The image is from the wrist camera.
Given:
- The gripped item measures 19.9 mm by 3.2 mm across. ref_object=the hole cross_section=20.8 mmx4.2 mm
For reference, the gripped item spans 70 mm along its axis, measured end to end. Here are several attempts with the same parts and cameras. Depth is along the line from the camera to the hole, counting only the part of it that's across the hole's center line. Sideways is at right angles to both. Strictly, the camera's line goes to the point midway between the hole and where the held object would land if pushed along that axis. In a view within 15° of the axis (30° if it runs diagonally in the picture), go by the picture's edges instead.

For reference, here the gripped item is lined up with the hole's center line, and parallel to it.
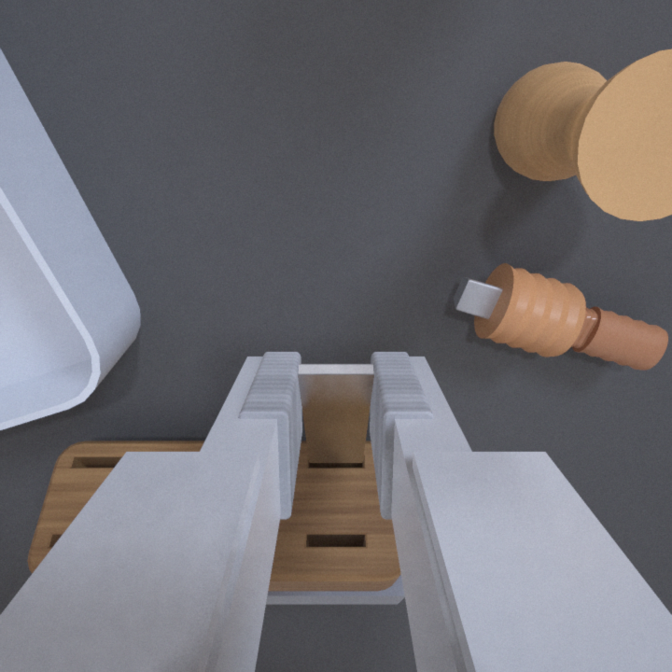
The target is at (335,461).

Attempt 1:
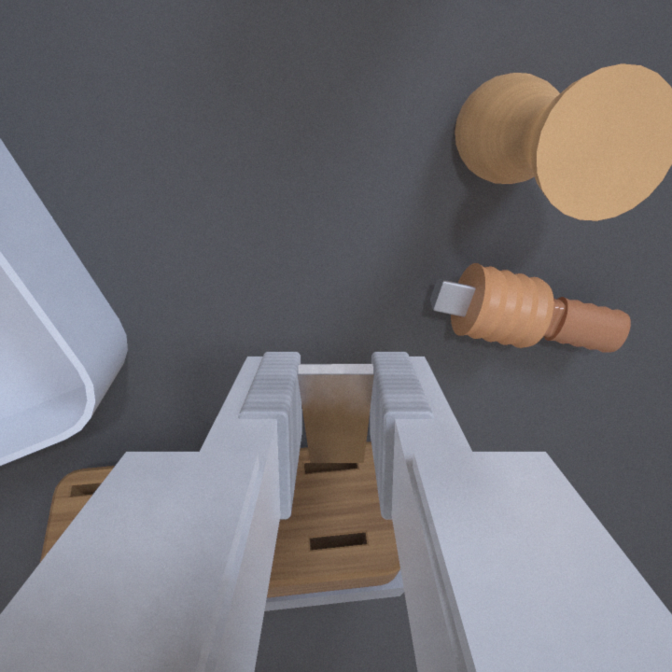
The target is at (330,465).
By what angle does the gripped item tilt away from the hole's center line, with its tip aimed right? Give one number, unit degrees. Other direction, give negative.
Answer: 0
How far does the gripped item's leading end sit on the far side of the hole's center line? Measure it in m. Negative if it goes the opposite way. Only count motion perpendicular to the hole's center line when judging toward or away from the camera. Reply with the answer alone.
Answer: -0.0012
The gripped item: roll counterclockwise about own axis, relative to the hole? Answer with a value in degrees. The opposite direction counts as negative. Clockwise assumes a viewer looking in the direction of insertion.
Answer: -6
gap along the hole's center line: 0.0109 m

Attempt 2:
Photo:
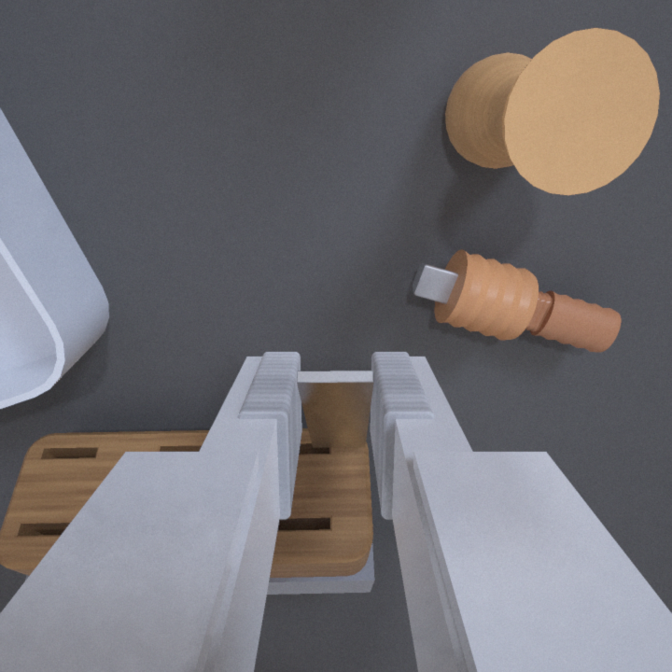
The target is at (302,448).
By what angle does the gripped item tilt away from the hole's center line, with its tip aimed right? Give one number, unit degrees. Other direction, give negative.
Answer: +2
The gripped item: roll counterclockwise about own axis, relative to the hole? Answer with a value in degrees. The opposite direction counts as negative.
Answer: -1
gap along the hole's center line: 0.0040 m

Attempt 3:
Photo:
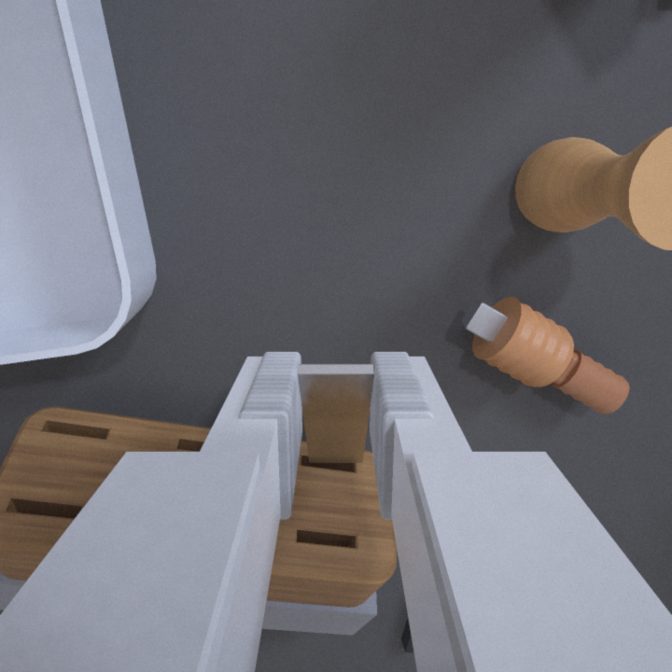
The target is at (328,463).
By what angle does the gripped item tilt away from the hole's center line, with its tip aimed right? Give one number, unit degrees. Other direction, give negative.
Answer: +9
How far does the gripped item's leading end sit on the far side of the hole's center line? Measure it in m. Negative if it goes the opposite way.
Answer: +0.0014
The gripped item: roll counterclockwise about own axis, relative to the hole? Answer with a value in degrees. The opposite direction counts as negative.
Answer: +2
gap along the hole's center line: 0.0029 m
